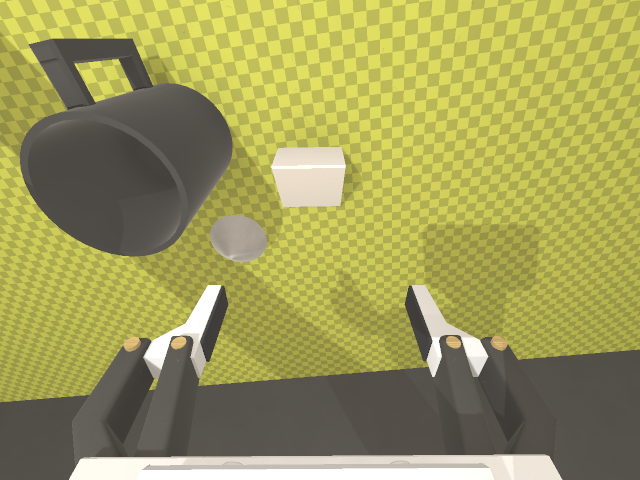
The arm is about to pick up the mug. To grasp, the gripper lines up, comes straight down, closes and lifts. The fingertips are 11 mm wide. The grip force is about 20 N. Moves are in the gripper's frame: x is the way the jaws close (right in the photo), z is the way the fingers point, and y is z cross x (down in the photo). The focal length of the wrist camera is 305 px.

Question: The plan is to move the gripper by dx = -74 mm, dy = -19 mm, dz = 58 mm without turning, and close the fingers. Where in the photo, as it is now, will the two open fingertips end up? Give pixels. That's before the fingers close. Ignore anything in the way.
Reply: [111, 194] and [251, 194]

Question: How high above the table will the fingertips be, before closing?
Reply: 99 mm

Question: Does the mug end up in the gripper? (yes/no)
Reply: yes

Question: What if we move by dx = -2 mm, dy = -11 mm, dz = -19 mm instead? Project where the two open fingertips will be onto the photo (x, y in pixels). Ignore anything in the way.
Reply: [201, 311] and [419, 311]

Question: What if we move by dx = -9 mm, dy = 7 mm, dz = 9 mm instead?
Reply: [214, 292] and [379, 291]
